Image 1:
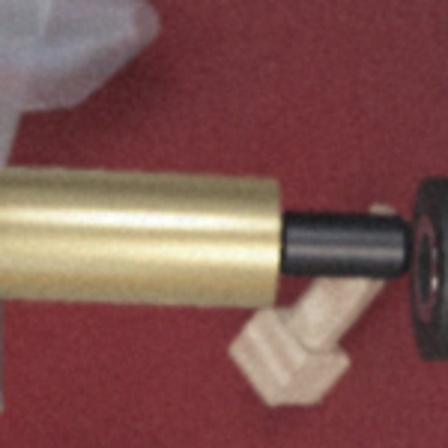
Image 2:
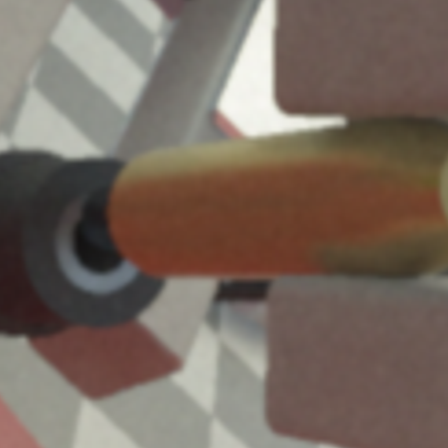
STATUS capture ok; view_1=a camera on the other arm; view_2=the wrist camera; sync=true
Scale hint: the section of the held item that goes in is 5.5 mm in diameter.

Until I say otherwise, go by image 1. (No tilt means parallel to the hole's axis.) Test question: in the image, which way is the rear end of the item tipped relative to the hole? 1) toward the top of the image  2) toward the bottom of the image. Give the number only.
1
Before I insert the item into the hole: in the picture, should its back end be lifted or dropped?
Dropped
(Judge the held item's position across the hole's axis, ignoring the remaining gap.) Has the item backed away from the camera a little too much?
No
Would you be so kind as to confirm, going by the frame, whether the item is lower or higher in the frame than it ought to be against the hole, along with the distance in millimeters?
Higher, 1.7 mm
